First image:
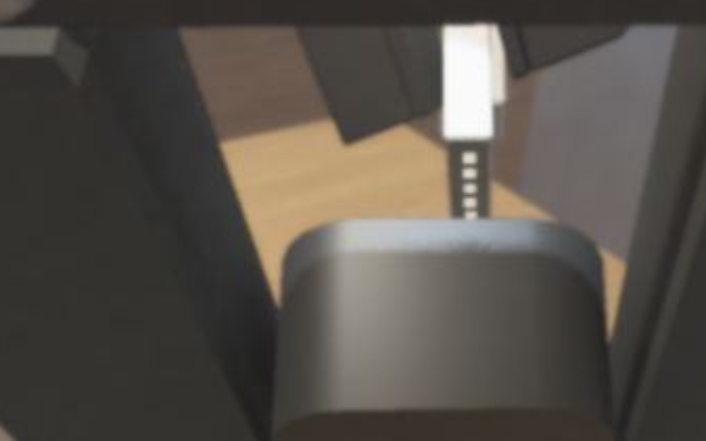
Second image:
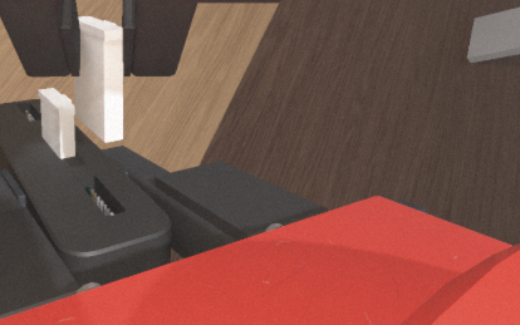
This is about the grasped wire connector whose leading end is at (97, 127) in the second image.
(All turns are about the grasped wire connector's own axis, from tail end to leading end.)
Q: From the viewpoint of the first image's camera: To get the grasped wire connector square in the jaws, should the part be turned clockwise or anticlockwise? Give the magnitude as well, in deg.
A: 25 deg anticlockwise

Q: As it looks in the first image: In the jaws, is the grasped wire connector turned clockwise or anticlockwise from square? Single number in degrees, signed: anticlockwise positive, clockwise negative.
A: -25

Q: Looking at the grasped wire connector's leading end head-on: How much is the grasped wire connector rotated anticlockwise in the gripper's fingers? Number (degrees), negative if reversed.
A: -25
